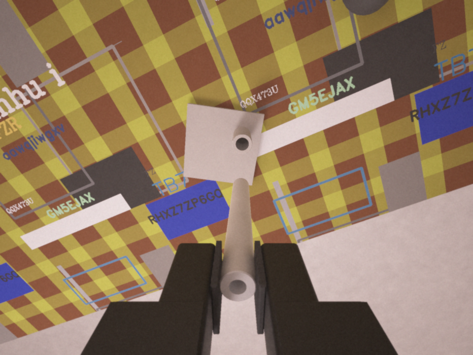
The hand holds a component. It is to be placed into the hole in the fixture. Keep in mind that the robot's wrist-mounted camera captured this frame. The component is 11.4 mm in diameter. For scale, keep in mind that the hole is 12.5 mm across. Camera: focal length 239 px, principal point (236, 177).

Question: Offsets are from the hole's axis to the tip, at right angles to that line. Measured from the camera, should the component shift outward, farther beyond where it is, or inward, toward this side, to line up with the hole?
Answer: Inward
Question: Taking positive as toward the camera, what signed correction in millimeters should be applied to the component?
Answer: +14.6 mm
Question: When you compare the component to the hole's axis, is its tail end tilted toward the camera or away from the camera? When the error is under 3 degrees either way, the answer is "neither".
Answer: toward
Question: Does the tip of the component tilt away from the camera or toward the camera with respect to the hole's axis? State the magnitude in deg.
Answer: away, 6 degrees
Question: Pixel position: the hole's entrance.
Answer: (242, 144)
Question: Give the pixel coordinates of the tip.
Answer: (240, 185)
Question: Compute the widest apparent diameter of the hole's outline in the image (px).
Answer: 13 px
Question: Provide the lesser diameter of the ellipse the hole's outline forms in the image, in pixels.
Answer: 13 px
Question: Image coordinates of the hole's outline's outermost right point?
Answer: (248, 144)
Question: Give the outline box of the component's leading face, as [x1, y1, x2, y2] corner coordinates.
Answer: [232, 177, 248, 193]
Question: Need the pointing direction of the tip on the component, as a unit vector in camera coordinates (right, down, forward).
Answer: [0.03, -0.27, 0.96]
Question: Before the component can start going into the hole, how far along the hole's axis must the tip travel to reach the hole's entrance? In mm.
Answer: Hard to tell from nearly end-on: about 50 to 73 mm. A look from the side would help.
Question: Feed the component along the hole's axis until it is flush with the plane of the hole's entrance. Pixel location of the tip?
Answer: (240, 159)
